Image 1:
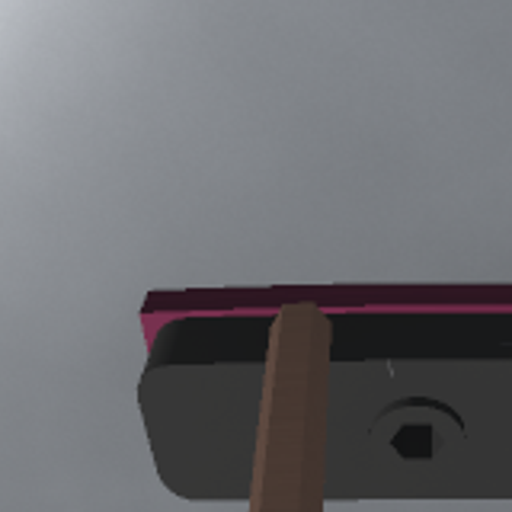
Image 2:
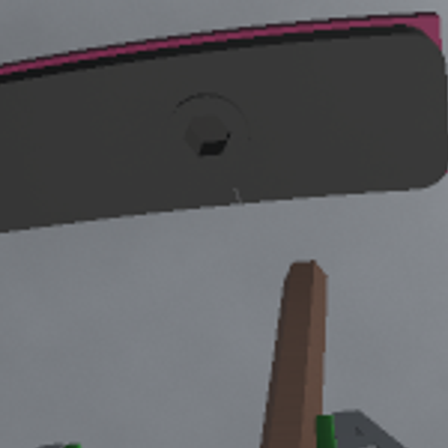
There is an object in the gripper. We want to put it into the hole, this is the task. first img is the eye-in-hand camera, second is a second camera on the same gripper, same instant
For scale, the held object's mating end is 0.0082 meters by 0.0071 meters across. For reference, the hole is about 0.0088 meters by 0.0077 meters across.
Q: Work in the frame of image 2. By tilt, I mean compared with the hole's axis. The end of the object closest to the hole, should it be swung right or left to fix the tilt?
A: It should be swung left.
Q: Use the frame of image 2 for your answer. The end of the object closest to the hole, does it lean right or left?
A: It leans right.
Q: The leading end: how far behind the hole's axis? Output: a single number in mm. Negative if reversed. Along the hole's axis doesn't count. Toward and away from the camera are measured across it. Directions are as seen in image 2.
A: 23.7
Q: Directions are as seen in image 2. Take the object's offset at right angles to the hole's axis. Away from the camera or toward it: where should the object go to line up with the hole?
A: Toward it
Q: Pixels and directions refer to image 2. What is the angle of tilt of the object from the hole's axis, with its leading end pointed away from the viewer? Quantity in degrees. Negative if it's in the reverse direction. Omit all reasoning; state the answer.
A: -1
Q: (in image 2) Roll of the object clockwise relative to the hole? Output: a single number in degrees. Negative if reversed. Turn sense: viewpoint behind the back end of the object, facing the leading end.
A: -1
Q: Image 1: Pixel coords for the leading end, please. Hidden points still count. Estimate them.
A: (301, 322)
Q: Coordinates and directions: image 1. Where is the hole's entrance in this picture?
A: (417, 442)
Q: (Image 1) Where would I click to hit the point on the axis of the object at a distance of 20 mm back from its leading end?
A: (292, 419)
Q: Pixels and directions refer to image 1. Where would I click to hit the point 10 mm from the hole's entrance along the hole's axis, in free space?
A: (416, 487)
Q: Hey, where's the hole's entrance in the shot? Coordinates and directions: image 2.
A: (207, 135)
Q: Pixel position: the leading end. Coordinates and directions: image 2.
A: (305, 277)
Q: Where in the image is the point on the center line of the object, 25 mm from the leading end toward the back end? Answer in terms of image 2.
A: (300, 341)
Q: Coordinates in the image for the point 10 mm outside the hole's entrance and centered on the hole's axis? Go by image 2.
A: (202, 150)
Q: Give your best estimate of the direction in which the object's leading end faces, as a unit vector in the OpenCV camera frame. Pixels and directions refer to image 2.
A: [0.13, -0.57, 0.81]
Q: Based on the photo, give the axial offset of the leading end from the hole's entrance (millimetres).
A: 5.9 mm
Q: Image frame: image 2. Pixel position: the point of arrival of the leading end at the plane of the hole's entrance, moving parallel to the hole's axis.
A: (305, 265)
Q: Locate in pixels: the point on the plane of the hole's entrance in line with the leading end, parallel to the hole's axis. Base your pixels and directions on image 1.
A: (305, 298)
